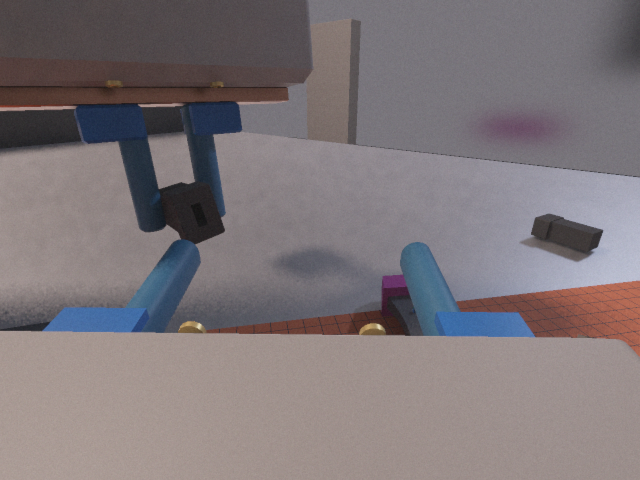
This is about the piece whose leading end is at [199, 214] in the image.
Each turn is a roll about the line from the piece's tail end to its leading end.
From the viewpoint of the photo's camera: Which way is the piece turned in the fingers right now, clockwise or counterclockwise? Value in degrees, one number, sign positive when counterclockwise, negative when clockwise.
10

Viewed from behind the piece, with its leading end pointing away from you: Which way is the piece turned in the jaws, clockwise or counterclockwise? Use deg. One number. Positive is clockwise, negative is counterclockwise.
10
